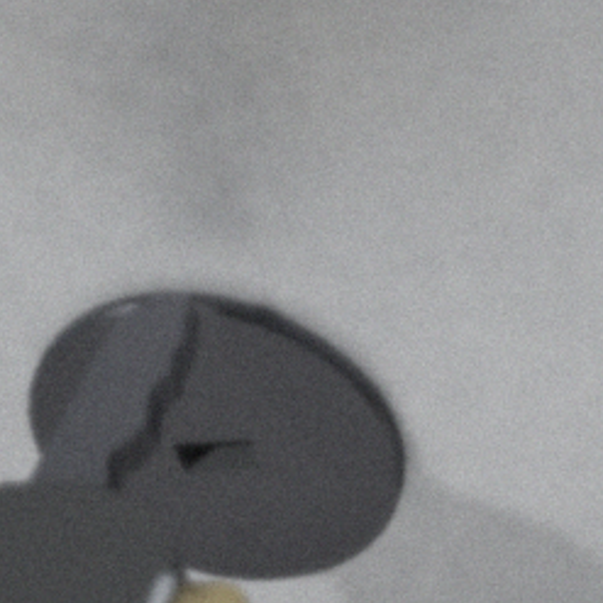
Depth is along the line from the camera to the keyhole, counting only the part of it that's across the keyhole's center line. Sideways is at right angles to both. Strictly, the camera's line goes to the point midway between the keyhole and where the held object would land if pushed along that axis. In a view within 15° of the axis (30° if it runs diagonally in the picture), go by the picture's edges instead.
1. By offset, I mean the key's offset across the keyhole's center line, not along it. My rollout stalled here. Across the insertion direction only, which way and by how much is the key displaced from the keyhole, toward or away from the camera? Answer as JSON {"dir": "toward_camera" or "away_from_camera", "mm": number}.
{"dir": "toward_camera", "mm": 16.1}
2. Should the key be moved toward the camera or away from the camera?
away from the camera
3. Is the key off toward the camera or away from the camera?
toward the camera
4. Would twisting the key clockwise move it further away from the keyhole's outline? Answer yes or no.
Yes
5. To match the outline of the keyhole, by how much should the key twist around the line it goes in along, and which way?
Anticlockwise, 4°.
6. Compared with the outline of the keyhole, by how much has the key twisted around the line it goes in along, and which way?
Clockwise, 4°.
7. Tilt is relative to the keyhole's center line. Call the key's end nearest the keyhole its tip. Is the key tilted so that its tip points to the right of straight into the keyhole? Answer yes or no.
yes
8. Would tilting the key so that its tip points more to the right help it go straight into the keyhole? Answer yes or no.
no
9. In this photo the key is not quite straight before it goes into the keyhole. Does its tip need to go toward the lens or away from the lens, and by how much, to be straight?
Away from the lens, 13°
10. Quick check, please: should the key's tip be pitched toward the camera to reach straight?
No
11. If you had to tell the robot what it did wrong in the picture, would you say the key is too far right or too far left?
I'd say it's too far left.
